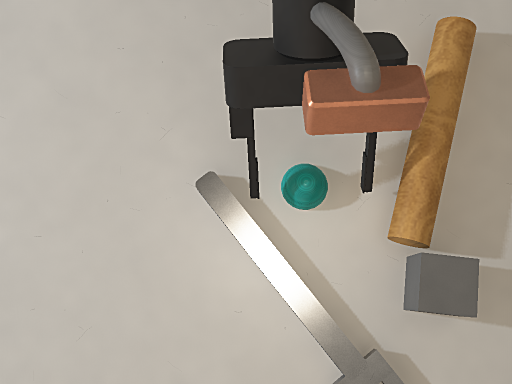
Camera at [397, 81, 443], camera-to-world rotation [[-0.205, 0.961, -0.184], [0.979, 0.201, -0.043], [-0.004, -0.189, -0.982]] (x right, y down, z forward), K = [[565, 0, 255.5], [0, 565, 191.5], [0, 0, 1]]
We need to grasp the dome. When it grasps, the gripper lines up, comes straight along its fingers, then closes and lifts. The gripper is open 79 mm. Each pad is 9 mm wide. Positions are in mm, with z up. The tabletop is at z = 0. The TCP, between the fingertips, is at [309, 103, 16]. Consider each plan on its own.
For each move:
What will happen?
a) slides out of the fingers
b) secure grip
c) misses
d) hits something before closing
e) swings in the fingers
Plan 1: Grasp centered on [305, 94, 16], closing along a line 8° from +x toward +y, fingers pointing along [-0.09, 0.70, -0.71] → a
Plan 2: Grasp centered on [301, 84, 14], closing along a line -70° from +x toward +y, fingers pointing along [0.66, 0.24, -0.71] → a
